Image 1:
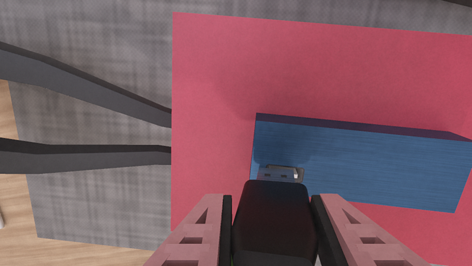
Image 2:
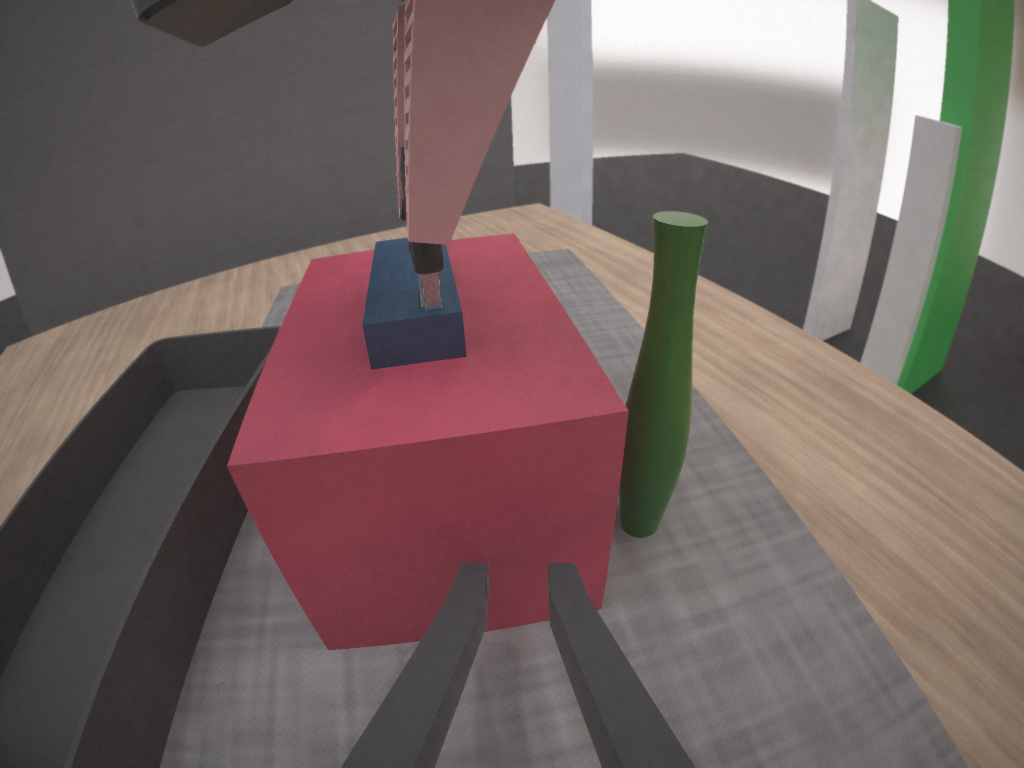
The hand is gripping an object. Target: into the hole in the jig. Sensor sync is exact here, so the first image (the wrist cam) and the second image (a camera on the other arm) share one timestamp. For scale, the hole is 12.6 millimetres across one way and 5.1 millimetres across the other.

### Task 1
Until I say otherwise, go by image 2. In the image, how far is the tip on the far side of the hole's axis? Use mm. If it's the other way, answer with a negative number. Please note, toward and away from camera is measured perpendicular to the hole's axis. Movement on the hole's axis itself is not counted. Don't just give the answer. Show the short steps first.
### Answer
Image 2: tip at (430, 299), hole at (429, 297)
Image 1: tip at (275, 174), hole at (284, 173)
Let g be the gap along the axis, d the offset away from image 2's camera, and s the offset to the right in image 2
s ≈ 0.2 mm
In image 2 it looks -0.6 mm out along the axis: 0.92 g + 0.4 d = -0.6
In image 1 it looks -3.0 mm across the axis (right is positive): 0.94 d - 0.34 s = -3.0
Solving: g = 0.7 mm, d = -3.1 mm
Answer: -3.1

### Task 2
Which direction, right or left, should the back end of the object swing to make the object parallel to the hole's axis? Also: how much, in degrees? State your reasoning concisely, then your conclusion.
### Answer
Tip at (430, 299)
10 mm back along its center line: (426, 266)
If it were straight, that would be at (426, 264)
The difference has a component of 0.0 px right
At about 3.83 px/mm, that's 0.0 / 3.83 = 0.0 mm
Its back end leans asin(0.0 / 10) = 0° that way
Answer: 0°

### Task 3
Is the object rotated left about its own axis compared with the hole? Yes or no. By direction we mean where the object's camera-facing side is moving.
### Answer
No

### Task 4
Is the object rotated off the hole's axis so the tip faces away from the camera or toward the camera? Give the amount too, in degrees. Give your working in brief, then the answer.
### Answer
If it were straight, the object would be seen about 66° from end-on
It's seen about 61° from end-on
Its back end leans 66 - 61 = 5° toward the camera, so its tip points away from the camera
Answer: Away, 5°

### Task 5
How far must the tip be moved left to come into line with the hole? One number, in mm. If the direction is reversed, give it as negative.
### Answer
0.2
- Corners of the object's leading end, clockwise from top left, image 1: (258, 167), (293, 169), (292, 181), (258, 178)
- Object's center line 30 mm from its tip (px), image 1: (273, 230)
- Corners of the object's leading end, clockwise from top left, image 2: (419, 290), (435, 288), (442, 308), (425, 311)
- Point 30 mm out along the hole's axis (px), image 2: (418, 191)
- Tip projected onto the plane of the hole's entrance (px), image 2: (431, 301)
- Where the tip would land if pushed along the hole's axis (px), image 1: (275, 173)

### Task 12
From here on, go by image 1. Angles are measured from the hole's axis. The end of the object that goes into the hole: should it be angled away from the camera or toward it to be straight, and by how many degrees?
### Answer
Toward the camera, 2°

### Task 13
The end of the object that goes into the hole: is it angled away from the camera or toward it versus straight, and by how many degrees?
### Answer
Away from the camera, 2°
